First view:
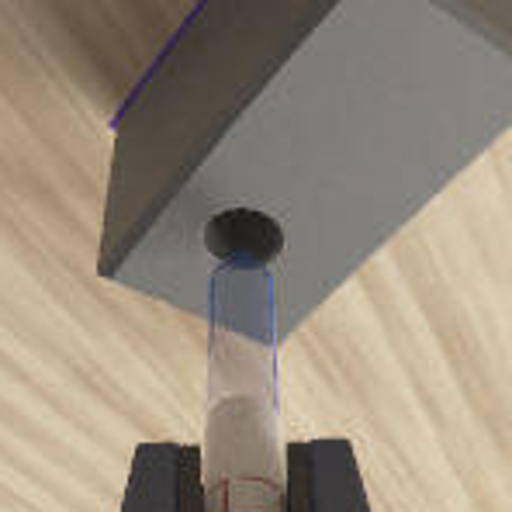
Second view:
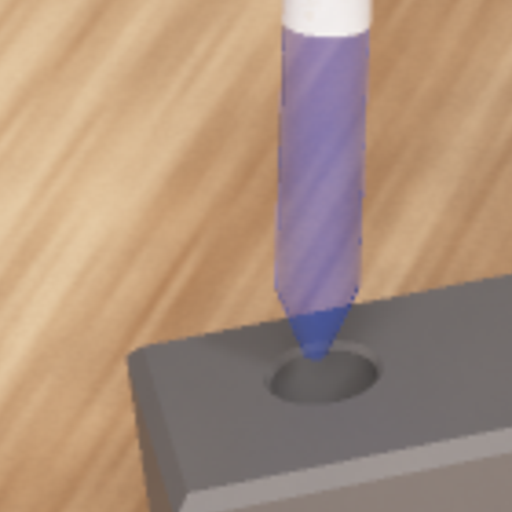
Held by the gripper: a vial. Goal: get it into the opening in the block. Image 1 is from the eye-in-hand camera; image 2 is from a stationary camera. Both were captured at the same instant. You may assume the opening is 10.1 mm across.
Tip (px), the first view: x=241, y=255
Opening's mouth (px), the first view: x=241, y=240
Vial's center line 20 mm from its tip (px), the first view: x=241, y=346
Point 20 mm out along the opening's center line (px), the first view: x=241, y=351
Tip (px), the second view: x=314, y=356
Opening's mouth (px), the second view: x=323, y=372
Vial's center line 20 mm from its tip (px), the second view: x=321, y=160
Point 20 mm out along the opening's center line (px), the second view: x=299, y=191
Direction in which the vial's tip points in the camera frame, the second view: [-0.07, 0.94, 0.34]
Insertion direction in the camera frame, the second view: [0.06, 0.88, 0.48]
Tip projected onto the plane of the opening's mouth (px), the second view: x=317, y=376
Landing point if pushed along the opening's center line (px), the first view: x=240, y=244
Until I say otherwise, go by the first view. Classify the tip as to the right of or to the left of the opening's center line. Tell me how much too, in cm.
0.0 cm
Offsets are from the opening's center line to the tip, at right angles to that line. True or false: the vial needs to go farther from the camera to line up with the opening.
False
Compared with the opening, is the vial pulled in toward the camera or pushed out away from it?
Pushed out
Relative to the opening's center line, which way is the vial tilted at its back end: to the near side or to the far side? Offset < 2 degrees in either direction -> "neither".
Near side
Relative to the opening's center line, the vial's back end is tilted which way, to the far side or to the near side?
Near side
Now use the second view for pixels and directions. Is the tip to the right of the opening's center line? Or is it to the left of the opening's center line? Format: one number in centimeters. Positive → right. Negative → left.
-0.1
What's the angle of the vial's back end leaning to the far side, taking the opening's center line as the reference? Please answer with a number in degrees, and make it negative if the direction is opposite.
+7
